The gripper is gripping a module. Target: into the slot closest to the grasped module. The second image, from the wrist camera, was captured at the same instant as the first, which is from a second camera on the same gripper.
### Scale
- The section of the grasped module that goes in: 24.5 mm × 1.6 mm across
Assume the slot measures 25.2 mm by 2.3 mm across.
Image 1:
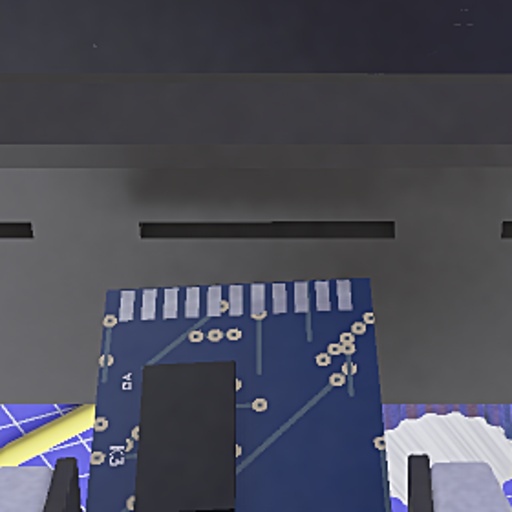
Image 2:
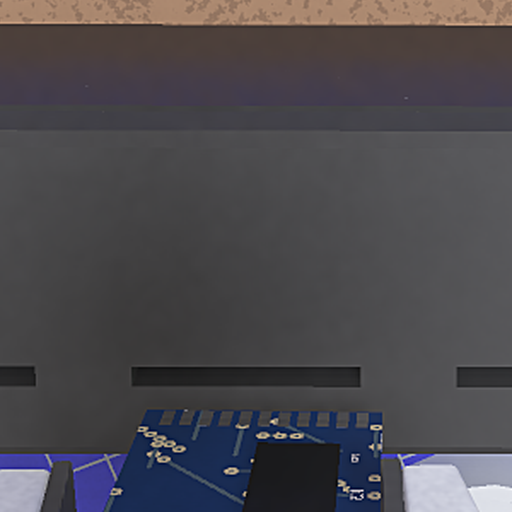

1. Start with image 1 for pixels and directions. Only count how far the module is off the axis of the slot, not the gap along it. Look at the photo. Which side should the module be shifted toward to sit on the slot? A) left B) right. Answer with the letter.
B

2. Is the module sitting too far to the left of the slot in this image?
Yes

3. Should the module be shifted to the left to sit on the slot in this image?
No

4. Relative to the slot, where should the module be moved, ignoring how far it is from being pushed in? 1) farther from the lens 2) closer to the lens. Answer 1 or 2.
1

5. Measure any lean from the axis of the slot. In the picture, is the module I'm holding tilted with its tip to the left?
Yes

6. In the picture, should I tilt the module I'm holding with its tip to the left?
No
